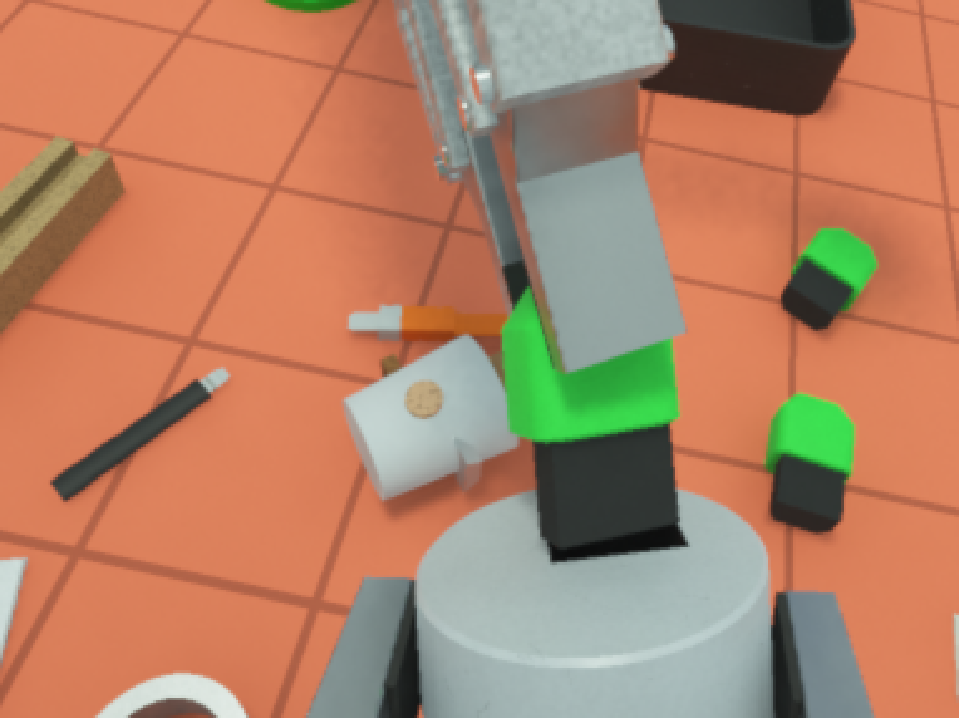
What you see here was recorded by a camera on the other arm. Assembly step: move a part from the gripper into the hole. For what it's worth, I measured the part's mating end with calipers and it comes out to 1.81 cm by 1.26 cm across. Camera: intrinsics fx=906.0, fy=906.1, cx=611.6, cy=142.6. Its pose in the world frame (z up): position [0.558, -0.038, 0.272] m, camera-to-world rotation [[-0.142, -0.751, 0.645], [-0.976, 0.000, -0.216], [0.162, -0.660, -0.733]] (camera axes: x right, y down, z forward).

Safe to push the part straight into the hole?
Not yet. Tilt the part's tail end 3° right and 12° to the near side, pivoting on its tip. Turn it 17° clockwise, as seen from its tail end. Move the part 1.4 mm right and 2.5 mm to the far side. Then slide it straight in.

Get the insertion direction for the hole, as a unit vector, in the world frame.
[-0.72, -0.05, -0.69]

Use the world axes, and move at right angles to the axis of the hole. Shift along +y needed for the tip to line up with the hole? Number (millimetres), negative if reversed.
-1.9
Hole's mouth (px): x=613, y=531
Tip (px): x=602, y=527
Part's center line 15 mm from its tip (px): x=593, y=418
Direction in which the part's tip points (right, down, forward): [0.09, 0.98, -0.16]
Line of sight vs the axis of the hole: 64°
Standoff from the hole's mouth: 1.9 mm
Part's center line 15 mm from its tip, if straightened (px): x=598, y=423
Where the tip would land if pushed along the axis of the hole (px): x=603, y=540
